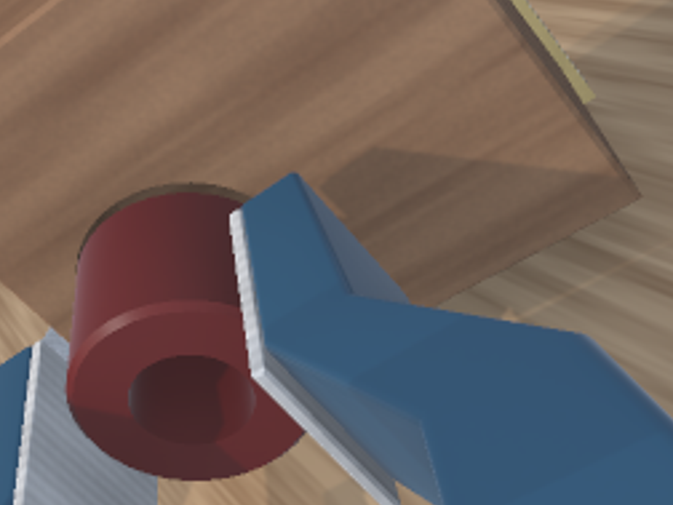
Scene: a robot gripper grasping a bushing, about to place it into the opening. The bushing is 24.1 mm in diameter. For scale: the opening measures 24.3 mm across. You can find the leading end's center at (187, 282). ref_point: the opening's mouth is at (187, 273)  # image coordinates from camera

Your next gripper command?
It's lined up and straight, so slide it straight in.
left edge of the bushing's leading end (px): (77, 284)
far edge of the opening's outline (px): (190, 355)
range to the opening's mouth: 12.3 cm
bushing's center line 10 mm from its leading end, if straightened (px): (190, 347)
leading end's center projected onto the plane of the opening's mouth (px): (187, 273)
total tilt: 1°
